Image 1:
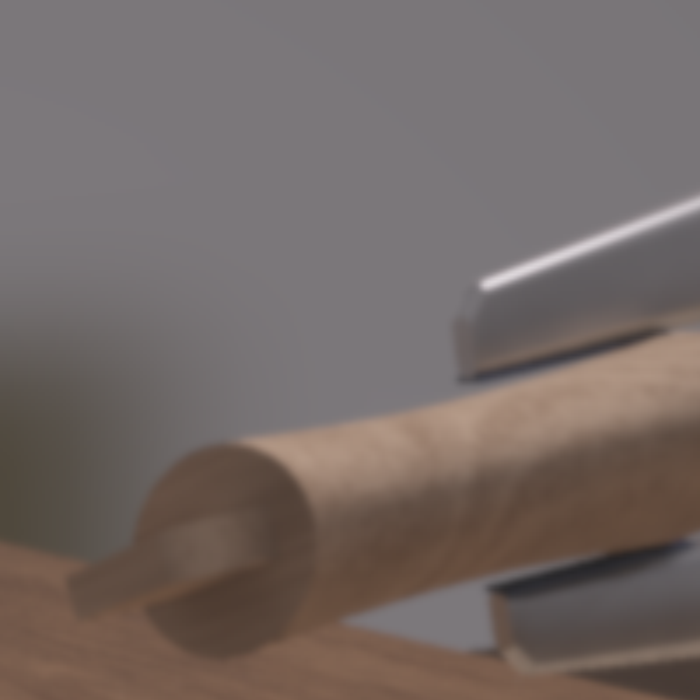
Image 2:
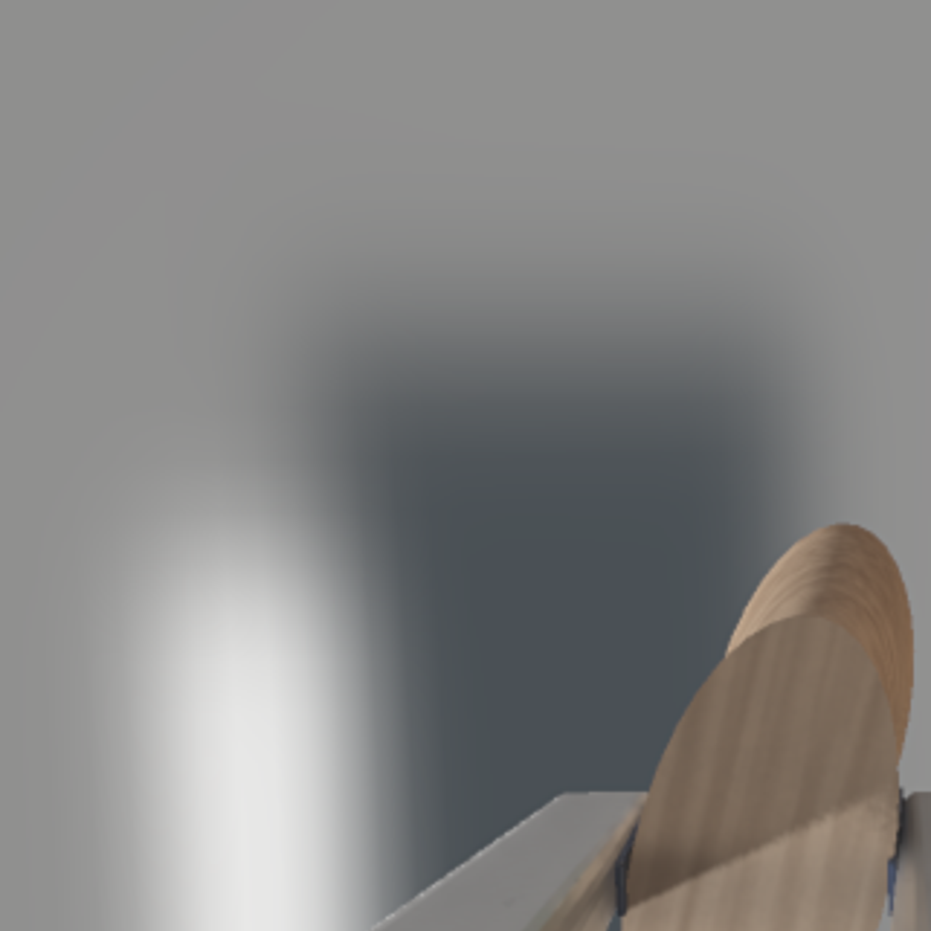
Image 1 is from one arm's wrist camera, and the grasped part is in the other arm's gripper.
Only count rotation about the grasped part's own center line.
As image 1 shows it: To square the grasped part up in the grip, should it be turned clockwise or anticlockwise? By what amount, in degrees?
14.3° clockwise
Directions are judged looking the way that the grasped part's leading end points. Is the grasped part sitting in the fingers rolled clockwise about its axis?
Yes
